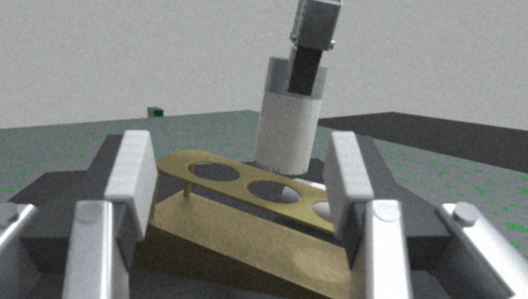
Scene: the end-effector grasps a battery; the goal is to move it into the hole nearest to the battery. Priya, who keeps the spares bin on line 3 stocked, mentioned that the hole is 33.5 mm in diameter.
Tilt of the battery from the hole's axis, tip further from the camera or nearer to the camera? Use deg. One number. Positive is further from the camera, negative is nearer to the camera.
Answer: -2
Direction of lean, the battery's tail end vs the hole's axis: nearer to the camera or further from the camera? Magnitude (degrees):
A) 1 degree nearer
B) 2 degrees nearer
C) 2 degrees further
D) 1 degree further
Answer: C
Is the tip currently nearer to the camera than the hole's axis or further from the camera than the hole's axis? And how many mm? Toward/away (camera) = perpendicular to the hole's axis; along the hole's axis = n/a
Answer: 2 mm further
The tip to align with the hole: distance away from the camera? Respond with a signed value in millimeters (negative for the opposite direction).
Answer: -2
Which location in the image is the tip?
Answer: (279, 165)
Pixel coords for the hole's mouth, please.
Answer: (274, 189)
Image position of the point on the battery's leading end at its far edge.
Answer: (281, 158)
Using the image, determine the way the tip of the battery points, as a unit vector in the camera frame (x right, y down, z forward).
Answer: [-0.16, 0.95, 0.28]
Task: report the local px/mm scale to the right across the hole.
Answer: 1.7
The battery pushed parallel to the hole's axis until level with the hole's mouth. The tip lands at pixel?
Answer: (274, 188)
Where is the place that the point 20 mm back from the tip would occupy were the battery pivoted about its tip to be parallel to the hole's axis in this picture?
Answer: (287, 133)
